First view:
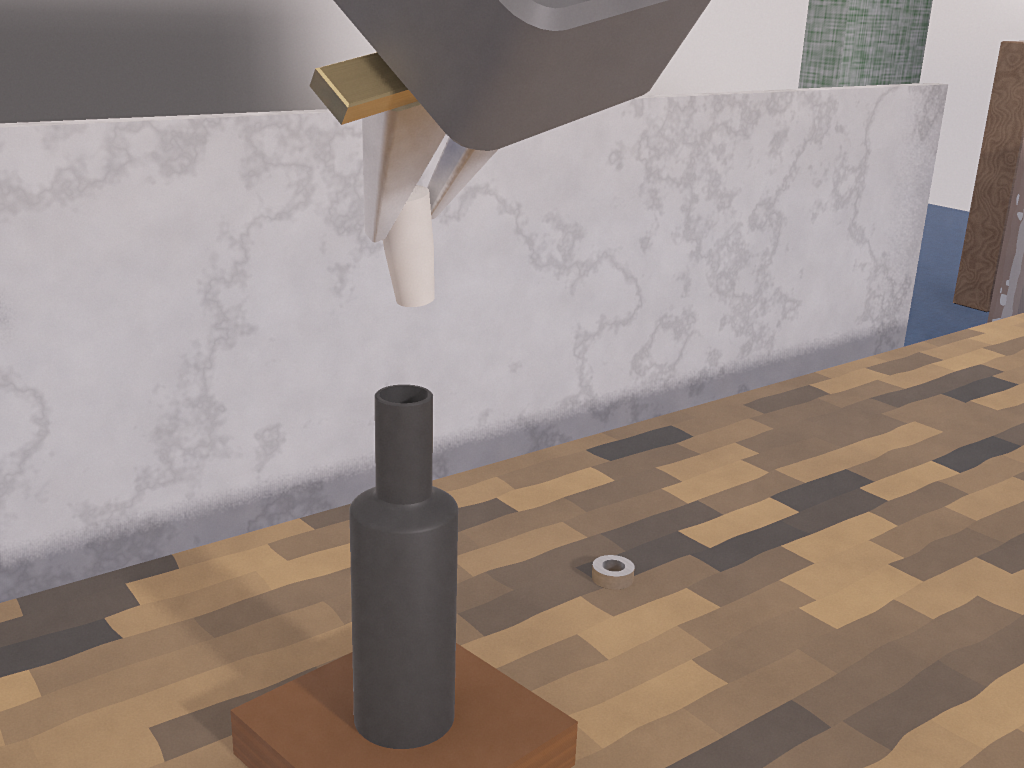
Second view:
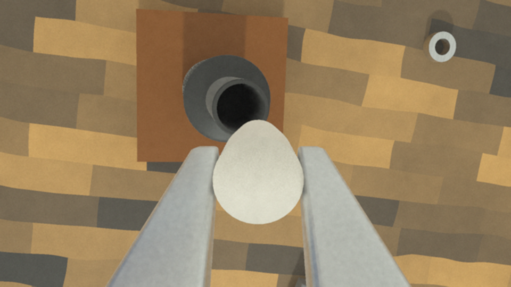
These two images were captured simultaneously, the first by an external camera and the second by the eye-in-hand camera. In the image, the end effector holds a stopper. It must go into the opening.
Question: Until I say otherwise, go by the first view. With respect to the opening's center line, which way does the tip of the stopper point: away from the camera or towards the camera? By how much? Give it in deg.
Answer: 7.6 degrees away
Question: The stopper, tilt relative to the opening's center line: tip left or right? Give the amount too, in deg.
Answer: 6.6 degrees right
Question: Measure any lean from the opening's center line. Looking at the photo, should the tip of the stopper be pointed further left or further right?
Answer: It should be pointed further left.
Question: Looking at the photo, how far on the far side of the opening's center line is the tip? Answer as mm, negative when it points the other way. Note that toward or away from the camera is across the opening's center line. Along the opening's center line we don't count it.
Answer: -4.3
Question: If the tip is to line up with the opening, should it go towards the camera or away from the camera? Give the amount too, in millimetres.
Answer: 4.3 mm away
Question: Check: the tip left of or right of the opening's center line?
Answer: Right
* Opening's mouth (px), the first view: (403, 394)
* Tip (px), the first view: (415, 299)
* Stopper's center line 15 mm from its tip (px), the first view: (409, 250)
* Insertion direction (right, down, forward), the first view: [-0.04, 0.93, 0.35]
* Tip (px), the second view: (258, 143)
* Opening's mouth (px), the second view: (241, 108)
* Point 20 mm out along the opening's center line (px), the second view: (251, 115)
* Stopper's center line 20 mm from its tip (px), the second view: (258, 163)
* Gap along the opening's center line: 31.0 mm
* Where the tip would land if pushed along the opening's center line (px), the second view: (240, 126)
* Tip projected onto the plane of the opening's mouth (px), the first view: (415, 399)
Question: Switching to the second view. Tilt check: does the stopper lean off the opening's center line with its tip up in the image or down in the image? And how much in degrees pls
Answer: 1.3 degrees up
